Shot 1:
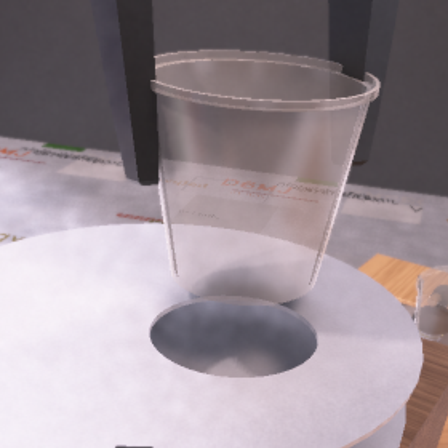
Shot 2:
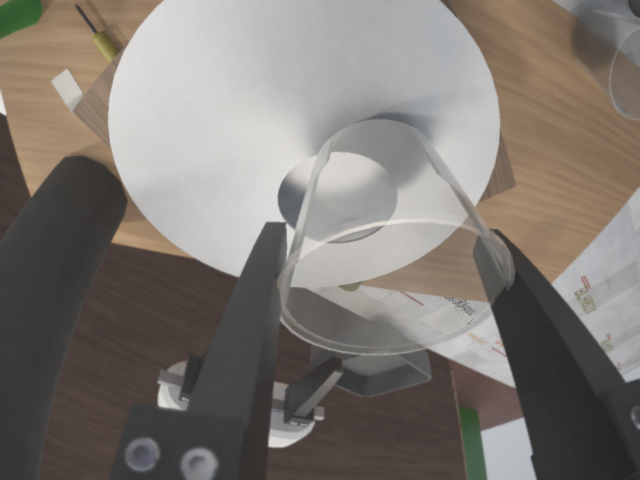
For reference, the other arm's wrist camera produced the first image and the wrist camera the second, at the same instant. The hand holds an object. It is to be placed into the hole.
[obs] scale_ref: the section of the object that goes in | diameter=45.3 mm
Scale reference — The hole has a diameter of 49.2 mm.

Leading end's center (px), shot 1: (243, 271)
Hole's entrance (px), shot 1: (233, 332)
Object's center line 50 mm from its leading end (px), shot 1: (257, 87)
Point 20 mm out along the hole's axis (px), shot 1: (238, 266)
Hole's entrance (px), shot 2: (337, 202)
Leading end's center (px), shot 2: (376, 175)
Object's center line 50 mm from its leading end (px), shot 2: (395, 295)
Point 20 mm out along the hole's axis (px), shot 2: (339, 238)
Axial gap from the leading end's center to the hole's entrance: 8.3 mm
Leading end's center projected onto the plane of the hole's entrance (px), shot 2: (374, 162)
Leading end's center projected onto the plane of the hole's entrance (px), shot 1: (241, 296)
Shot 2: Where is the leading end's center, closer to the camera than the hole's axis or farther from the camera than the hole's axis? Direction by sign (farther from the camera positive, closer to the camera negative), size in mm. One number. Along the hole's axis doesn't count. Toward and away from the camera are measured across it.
-18.3
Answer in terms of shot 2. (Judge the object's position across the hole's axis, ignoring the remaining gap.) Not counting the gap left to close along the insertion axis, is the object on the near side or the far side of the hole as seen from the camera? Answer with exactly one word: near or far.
near
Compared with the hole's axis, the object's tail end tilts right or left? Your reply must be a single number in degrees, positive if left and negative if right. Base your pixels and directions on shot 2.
0
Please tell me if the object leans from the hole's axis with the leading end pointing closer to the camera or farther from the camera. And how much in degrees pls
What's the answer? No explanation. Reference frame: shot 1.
Farther, 1°
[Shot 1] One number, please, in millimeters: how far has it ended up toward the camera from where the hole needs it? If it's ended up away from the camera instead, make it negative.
-24.2 mm
